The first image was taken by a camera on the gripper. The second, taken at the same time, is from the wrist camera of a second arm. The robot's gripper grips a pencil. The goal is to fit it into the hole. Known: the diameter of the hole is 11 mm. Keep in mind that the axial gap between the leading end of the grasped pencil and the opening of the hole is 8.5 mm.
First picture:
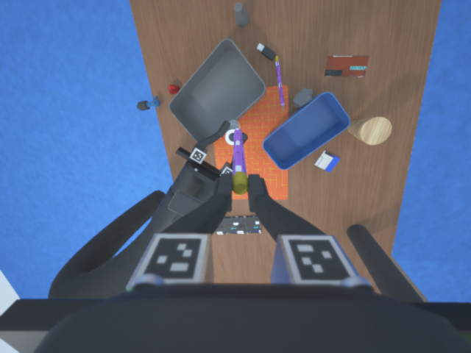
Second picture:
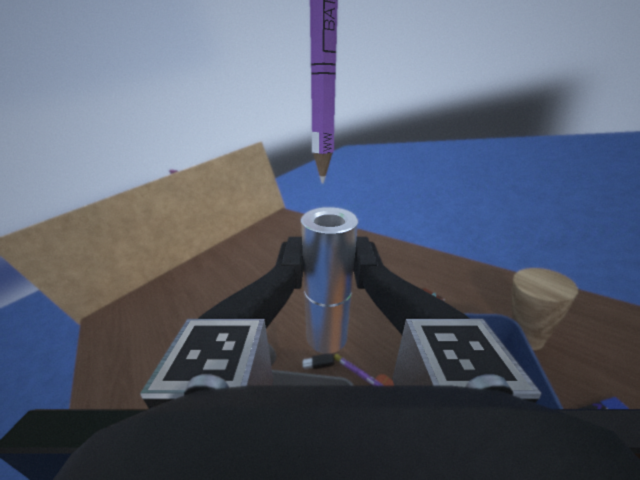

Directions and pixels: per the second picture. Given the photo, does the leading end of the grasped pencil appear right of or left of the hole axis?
Left

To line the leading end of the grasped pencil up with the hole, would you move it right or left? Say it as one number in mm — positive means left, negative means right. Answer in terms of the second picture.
-2.7

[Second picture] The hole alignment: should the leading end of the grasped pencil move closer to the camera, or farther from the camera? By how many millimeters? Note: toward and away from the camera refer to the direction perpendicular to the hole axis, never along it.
Closer, 13.2 mm

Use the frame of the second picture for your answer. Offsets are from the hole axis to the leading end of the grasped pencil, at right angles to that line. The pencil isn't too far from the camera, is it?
Yes, it is.

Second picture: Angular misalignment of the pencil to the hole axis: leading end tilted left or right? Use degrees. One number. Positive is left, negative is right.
0.0

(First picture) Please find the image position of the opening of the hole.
(233, 137)

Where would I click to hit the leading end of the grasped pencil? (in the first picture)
(237, 129)

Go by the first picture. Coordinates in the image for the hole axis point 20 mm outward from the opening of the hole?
(232, 142)

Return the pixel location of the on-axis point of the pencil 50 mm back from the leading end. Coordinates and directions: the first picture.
(238, 142)

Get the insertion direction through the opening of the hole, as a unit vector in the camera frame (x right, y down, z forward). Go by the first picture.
[0.00, -0.47, 0.88]

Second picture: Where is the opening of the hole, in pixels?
(329, 218)

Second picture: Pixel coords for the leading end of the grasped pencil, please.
(322, 183)

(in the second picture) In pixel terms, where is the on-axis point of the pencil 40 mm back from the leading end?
(323, 52)

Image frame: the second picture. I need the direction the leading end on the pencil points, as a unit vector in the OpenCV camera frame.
[0.00, 0.85, 0.52]

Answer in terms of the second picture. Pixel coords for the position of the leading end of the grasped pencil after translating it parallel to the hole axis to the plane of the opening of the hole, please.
(322, 203)

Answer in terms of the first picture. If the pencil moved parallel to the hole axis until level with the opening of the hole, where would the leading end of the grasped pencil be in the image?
(237, 127)

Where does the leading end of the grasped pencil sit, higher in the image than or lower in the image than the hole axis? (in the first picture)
Higher

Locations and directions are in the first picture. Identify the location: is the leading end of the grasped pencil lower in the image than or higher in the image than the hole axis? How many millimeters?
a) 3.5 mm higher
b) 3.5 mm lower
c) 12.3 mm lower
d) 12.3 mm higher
d
